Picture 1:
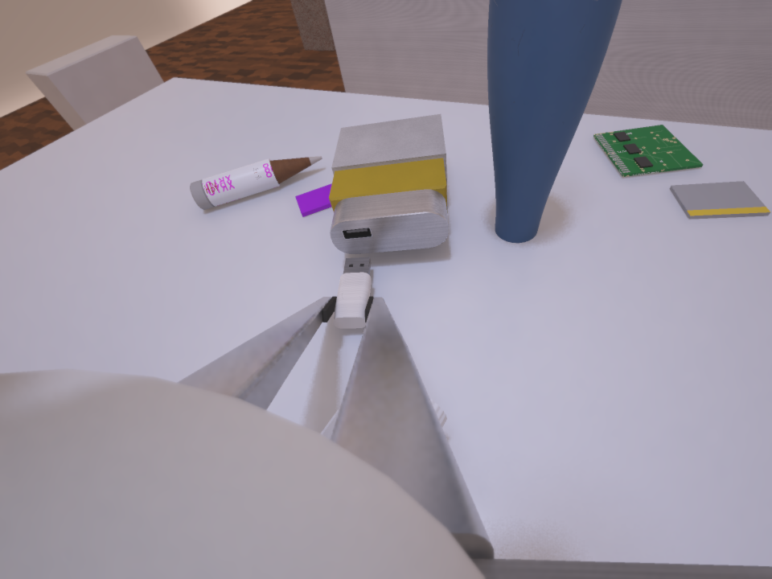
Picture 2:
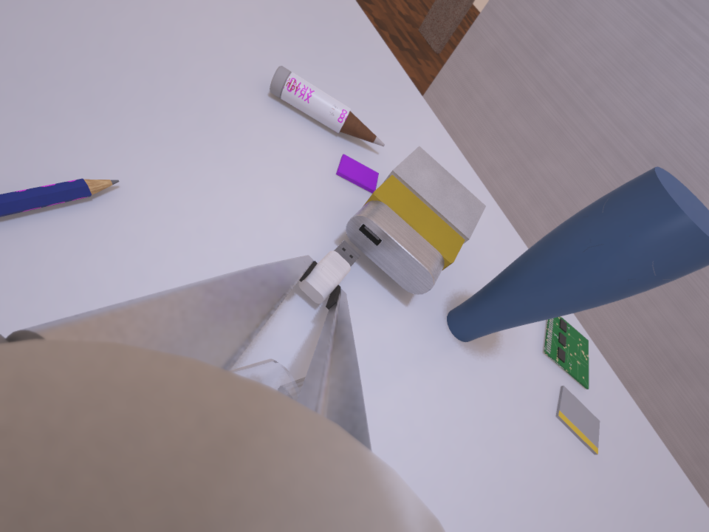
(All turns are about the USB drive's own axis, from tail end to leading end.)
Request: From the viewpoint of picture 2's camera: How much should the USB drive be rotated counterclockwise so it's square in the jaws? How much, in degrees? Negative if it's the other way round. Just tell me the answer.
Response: -5
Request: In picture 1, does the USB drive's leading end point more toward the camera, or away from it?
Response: Away
